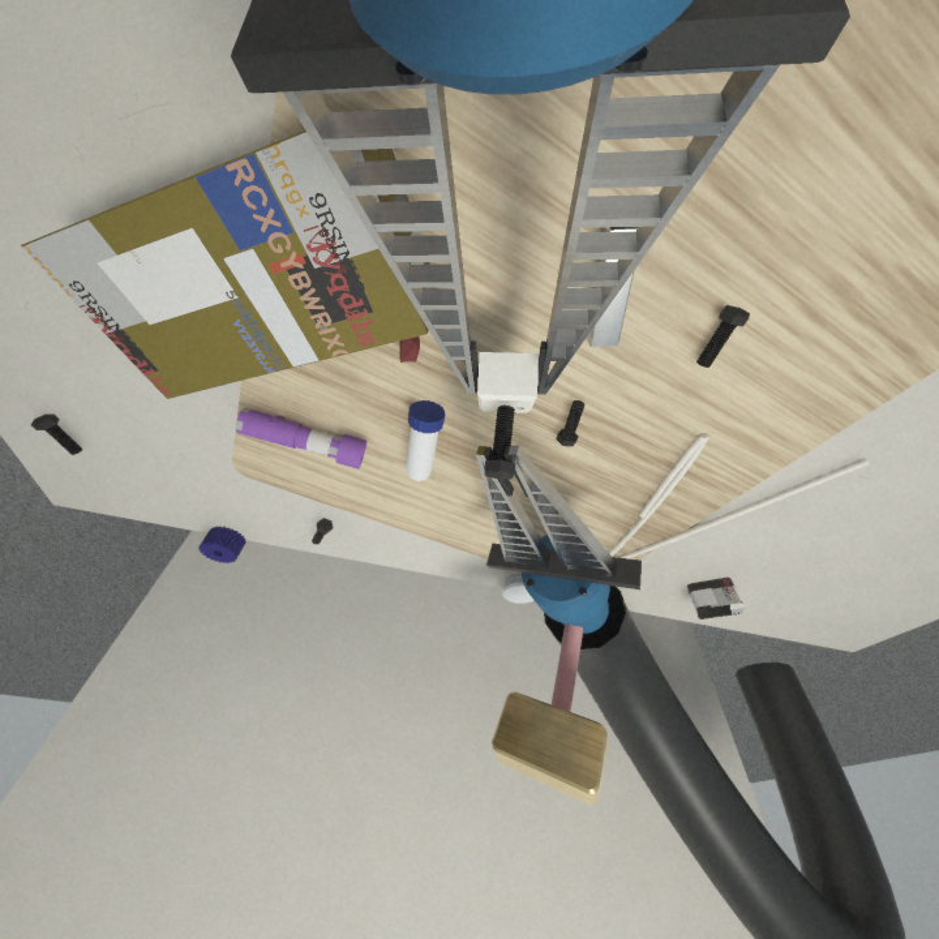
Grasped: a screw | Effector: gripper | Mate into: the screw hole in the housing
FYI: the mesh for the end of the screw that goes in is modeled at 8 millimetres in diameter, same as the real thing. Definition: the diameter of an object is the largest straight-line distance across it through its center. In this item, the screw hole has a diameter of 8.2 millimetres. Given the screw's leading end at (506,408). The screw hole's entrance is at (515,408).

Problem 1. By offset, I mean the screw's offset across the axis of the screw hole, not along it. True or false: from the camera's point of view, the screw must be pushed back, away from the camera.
True
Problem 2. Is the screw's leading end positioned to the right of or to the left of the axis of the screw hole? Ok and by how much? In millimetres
left, 4.3 mm
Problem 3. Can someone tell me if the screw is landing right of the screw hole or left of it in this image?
It's landing left of it.
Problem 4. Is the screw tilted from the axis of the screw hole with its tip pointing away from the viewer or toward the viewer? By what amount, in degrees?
away, 10 deg
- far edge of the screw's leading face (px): (506,411)
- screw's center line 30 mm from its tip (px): (498,474)
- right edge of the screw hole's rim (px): (524,408)
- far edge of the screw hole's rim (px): (515,410)
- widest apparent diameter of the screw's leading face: 17 px
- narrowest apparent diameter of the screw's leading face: 7 px
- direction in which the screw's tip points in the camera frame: [0.12, -0.97, 0.22]
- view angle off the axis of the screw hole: 78 deg
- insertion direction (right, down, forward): [0.05, -1.00, 0.06]
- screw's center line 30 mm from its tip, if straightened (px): (503,476)
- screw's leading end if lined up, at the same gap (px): (515,413)
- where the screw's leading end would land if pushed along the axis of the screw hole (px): (506,403)
